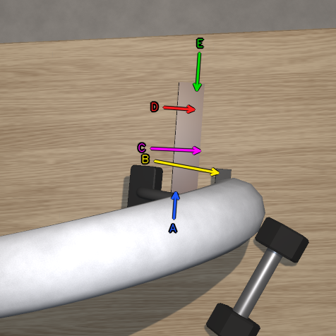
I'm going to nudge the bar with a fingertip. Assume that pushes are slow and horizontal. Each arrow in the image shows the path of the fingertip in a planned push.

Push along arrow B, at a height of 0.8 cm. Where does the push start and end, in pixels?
From [155, 161] to [217, 172]

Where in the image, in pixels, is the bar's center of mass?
[187, 145]

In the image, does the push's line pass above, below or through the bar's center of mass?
Below it

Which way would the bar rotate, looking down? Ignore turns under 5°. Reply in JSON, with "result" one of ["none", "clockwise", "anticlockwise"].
{"result": "anticlockwise"}
